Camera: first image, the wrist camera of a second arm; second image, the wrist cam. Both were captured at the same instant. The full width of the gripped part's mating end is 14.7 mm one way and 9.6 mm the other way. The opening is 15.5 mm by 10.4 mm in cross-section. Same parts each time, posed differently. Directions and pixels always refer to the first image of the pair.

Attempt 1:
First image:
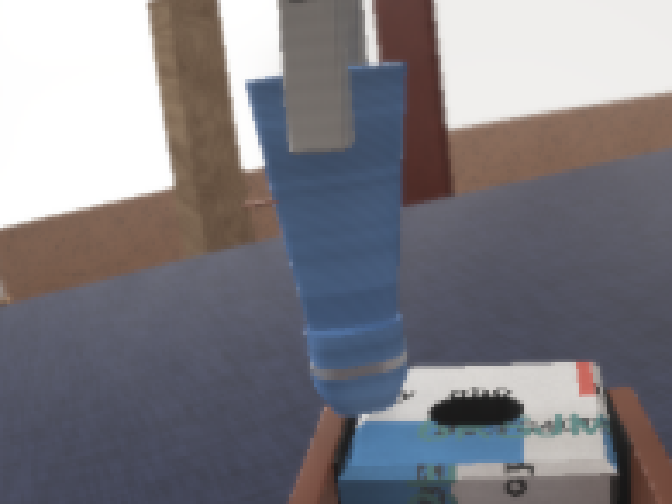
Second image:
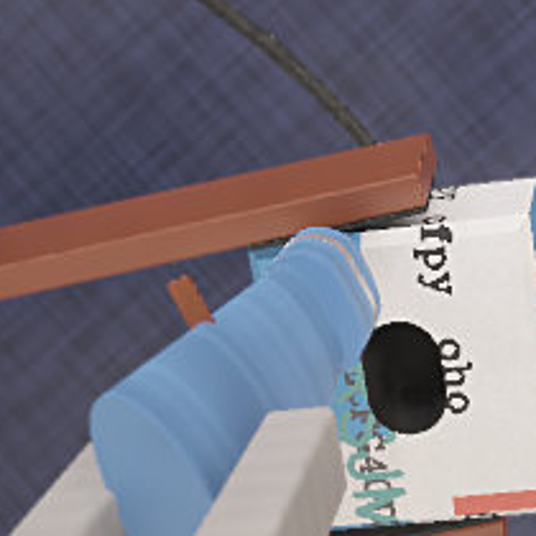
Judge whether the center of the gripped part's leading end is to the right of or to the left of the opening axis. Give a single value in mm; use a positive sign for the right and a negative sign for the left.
-17.4

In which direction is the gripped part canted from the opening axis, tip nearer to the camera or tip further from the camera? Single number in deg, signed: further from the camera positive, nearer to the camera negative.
0

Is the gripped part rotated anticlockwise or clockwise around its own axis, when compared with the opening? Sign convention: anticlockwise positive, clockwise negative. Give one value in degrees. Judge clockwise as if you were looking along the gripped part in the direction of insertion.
20

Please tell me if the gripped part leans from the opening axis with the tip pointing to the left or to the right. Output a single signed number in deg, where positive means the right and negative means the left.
1

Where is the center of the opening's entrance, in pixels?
(476, 410)

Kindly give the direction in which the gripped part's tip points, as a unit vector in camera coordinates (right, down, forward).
[0.06, 0.95, 0.30]

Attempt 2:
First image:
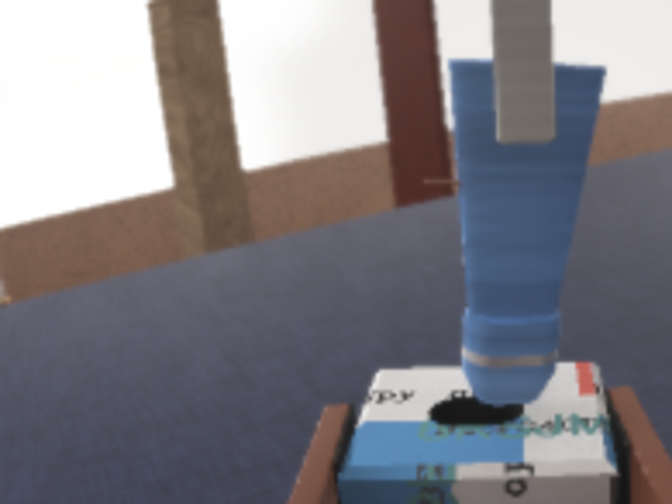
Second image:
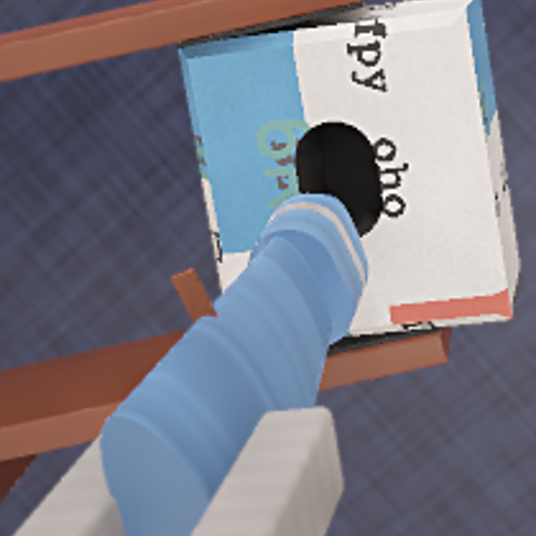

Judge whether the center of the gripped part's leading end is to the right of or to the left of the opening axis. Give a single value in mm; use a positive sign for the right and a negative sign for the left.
5.1

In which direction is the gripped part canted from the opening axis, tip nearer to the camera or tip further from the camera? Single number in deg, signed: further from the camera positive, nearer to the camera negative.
-1

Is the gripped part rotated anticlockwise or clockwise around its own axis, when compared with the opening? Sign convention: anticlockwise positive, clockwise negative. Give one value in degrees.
13

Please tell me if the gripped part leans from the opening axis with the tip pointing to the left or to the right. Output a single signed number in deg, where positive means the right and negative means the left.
-6

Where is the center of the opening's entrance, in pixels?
(476, 410)

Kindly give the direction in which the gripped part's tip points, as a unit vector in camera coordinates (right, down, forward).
[-0.06, 0.96, 0.29]

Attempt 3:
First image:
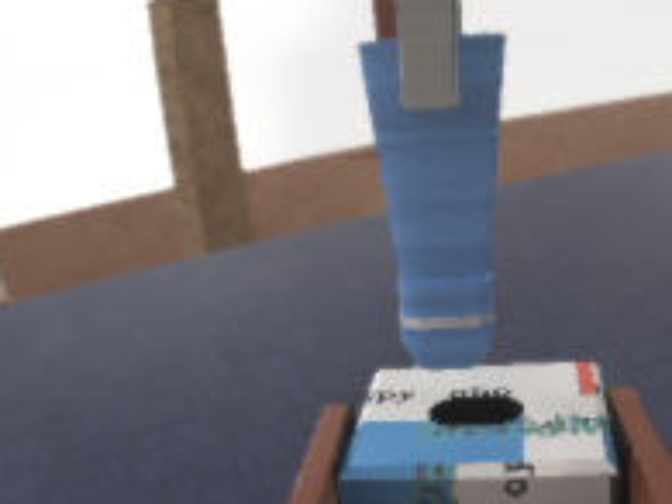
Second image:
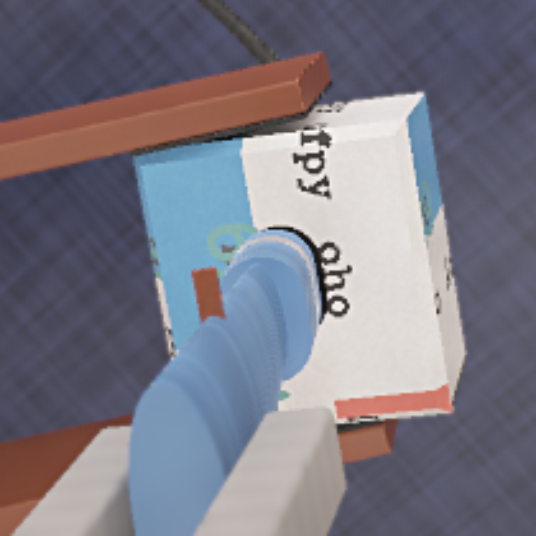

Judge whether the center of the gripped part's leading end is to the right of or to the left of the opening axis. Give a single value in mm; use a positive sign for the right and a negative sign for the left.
-3.6

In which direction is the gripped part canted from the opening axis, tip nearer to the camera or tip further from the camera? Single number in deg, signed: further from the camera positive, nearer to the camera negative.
-9

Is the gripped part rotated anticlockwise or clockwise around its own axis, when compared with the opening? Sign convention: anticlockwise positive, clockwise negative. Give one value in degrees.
0

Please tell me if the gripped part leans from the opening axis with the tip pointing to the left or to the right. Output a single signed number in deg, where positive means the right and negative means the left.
-1

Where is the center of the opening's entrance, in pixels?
(476, 410)

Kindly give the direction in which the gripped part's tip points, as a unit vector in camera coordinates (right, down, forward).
[0.05, 0.99, 0.15]
